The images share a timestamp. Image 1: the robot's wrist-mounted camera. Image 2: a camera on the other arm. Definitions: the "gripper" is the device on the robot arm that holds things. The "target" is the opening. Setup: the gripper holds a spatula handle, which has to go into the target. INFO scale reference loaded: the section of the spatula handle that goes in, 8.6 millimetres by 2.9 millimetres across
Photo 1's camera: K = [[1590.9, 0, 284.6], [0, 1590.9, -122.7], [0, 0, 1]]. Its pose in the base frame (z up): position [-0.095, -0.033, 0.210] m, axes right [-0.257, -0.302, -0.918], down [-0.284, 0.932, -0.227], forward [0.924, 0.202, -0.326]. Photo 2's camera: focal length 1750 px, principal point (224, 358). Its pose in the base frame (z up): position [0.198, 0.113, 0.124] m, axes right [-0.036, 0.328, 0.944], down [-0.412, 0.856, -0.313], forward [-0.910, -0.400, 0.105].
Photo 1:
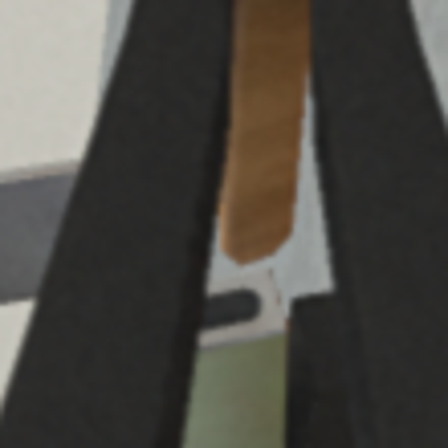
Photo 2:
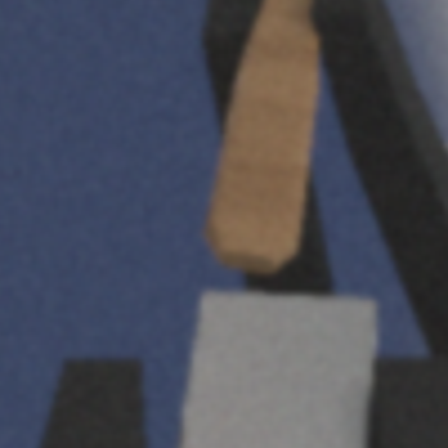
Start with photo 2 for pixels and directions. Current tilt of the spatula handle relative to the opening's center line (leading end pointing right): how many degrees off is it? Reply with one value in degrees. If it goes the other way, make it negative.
-1
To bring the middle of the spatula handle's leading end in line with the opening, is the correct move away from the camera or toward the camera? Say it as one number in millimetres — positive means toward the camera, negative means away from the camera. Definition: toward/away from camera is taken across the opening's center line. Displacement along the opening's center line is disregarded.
-0.1
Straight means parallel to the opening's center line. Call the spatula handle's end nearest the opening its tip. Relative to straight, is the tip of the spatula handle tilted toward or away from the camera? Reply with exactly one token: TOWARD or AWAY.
TOWARD
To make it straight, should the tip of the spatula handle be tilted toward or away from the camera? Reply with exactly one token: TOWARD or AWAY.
AWAY
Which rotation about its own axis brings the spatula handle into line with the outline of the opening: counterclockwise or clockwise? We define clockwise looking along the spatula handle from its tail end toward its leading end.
Clockwise
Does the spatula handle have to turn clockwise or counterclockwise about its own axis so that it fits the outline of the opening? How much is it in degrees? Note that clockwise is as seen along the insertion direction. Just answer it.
Clockwise, 7°
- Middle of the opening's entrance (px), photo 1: (219, 310)
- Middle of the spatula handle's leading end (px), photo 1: (255, 254)
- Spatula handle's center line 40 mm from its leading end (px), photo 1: (268, 50)
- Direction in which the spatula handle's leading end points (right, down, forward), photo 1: [-0.04, 0.66, 0.75]
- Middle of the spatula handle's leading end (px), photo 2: (247, 262)
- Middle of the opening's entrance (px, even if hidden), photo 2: (289, 333)
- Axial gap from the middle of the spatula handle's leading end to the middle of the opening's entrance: 9.1 mm
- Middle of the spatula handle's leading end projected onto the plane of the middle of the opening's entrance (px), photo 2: (238, 326)
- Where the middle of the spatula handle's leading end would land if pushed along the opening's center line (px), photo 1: (255, 298)
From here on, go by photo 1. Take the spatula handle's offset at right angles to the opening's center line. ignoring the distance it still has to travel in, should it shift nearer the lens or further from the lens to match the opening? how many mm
nearer the lens, 1.5 mm
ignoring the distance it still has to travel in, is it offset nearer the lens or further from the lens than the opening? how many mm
further from the lens, 1.5 mm
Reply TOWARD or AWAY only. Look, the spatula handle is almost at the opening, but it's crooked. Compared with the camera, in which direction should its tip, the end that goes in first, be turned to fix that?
TOWARD
